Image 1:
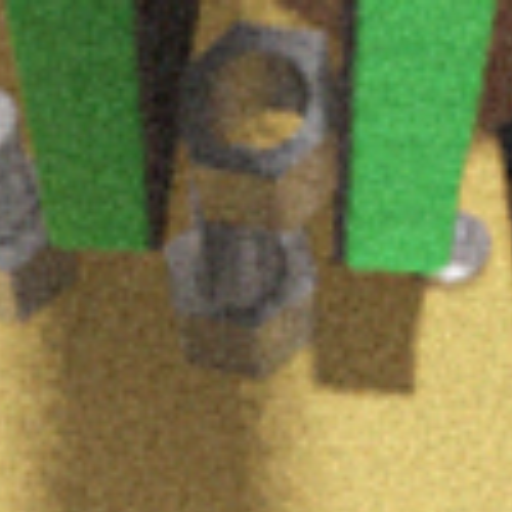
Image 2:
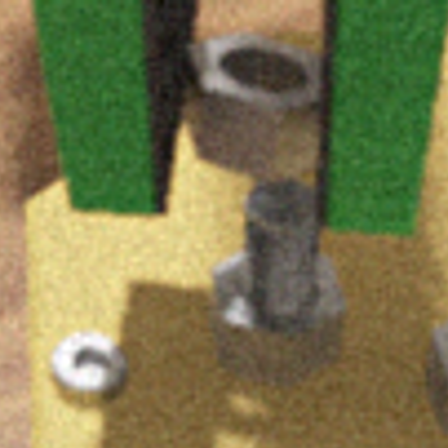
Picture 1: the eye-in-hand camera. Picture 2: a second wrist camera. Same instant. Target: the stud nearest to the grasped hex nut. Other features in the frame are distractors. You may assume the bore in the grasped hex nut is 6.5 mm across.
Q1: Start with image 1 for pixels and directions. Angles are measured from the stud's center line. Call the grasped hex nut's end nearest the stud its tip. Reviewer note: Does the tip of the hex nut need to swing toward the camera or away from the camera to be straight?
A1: The tip needs to swing 9° toward the camera.
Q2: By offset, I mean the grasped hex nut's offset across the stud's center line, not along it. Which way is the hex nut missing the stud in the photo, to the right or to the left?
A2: It's missing it to the right.
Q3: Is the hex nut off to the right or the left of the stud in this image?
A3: The right
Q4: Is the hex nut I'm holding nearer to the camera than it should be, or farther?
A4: It's nearer than it should be.
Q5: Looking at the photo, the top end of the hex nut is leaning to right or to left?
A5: left
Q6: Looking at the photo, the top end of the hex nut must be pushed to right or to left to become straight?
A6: right
